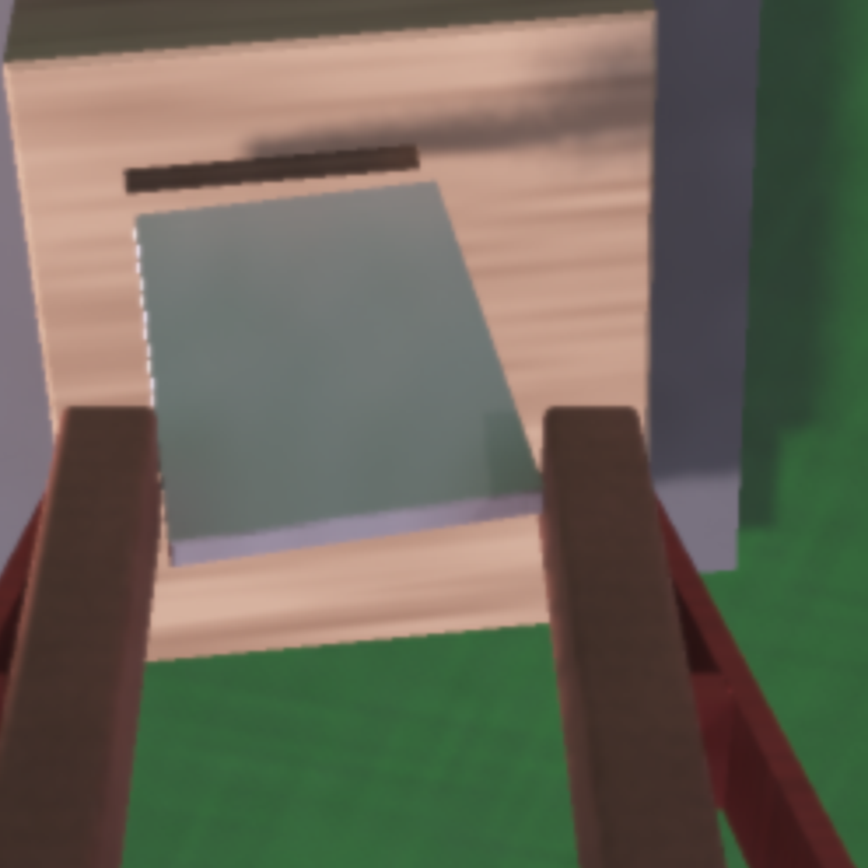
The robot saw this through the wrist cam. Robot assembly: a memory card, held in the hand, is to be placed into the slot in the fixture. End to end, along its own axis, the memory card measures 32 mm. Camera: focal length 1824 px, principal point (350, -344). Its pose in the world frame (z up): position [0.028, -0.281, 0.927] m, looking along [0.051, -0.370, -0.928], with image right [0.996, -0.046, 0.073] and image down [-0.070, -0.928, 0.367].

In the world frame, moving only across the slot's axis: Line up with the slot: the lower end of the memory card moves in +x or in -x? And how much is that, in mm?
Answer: 1 mm -x

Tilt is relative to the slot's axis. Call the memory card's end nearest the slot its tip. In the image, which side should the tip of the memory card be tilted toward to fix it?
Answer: Right

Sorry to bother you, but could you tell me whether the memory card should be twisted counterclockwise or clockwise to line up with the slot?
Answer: Counterclockwise

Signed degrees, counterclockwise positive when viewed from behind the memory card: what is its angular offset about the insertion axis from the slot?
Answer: -2.6

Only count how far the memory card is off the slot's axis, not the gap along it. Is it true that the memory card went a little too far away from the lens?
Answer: No

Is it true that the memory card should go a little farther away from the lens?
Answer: Yes

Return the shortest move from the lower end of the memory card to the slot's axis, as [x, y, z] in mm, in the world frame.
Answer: [-1.0, -1.1, 0.0]

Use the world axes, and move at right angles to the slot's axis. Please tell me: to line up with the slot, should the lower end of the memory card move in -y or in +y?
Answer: -y

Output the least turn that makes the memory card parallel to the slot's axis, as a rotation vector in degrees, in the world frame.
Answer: [0, -6, 0]

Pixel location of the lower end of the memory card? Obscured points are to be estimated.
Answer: (287, 206)

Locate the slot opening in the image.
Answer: (272, 169)

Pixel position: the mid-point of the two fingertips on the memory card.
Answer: (349, 464)

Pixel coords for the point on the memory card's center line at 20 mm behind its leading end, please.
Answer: (329, 390)

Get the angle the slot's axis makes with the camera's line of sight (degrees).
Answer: 37.2

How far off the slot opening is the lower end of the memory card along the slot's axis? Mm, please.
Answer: 6 mm

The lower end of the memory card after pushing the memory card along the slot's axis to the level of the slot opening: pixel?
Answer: (283, 157)
